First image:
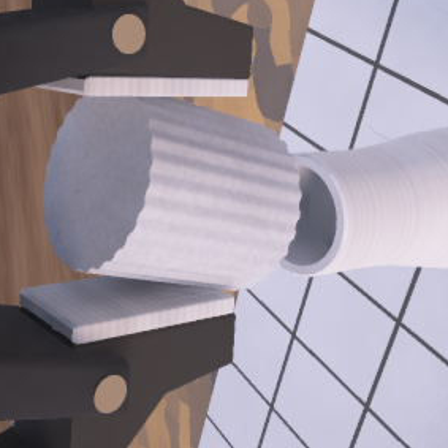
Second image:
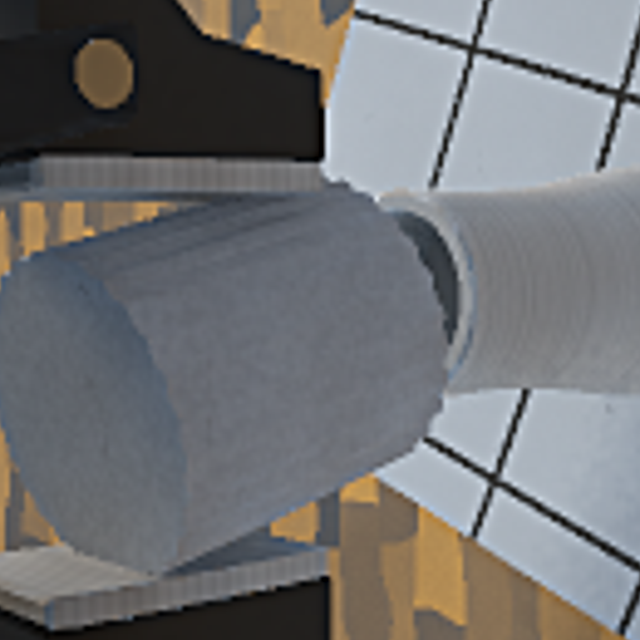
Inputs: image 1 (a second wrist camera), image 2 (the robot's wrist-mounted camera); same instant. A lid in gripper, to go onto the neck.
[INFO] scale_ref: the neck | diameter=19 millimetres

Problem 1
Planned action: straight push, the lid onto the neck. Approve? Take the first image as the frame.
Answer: No. Swing the lid's rear end 13° down in the image and 3° away from the camera, pivoting on its leading end. Shift the lid 2.5 mm down in the image and 2.2 mm toward the camera. Then slide it straight on.
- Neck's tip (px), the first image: [296, 214]
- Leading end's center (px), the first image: [236, 204]
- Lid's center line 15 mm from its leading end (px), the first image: [158, 188]
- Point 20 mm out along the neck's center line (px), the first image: [195, 226]
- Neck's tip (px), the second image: [395, 296]
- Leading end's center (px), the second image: [334, 322]
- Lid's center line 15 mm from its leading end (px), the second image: [196, 376]
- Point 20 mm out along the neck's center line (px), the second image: [220, 305]
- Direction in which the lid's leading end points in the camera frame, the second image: [0.80, -0.22, 0.55]
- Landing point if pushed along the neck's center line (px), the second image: [418, 316]
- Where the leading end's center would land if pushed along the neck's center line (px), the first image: [284, 199]
